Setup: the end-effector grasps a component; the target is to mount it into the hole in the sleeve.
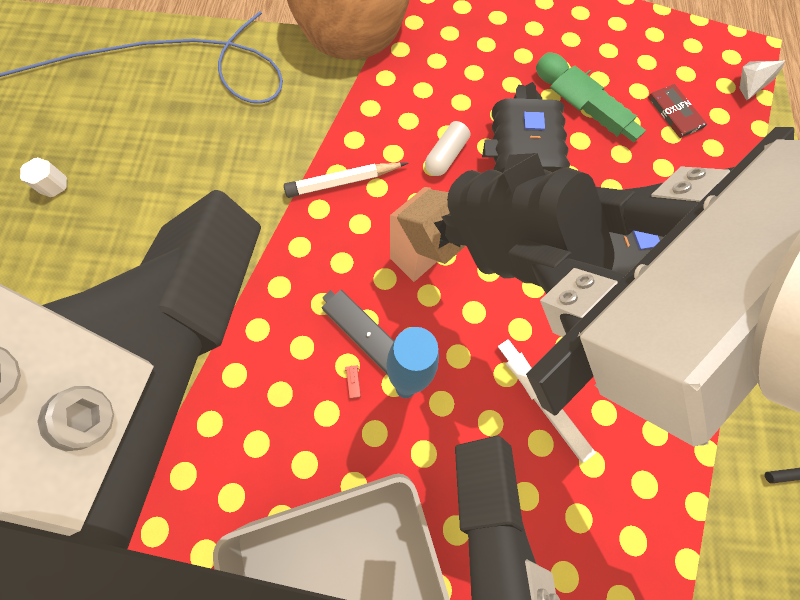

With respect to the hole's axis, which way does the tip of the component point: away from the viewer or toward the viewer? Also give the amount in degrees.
Toward, 2°
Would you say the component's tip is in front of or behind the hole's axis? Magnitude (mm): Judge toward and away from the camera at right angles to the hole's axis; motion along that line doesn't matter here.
In front, 6 mm
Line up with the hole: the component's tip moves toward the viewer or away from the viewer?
Away
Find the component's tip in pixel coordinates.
(453, 221)
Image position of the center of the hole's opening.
(451, 229)
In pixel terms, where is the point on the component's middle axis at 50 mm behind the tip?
(530, 230)
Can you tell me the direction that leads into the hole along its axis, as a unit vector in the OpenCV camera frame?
[-0.51, -0.29, 0.81]
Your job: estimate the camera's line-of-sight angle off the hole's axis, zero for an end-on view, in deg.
39°
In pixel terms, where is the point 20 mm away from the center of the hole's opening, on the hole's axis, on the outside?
(475, 235)
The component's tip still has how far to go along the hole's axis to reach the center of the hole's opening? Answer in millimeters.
8 mm
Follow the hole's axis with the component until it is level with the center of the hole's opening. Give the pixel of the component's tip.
(444, 219)
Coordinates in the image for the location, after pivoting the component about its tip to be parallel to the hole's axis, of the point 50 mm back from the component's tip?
(524, 239)
